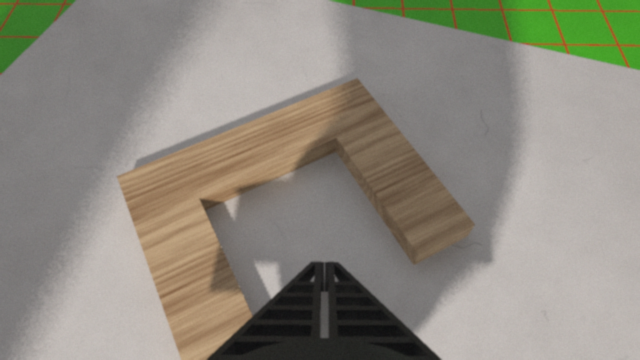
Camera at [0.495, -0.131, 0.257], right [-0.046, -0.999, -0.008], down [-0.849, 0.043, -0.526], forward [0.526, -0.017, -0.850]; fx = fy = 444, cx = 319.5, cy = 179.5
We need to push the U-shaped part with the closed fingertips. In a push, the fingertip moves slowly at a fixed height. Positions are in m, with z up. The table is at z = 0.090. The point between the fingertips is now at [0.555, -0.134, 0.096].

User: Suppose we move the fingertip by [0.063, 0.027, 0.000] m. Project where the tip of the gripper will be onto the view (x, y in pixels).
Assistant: [257, 138]

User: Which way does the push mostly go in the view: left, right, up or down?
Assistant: up

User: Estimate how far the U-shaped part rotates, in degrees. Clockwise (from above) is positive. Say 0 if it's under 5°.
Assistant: 0
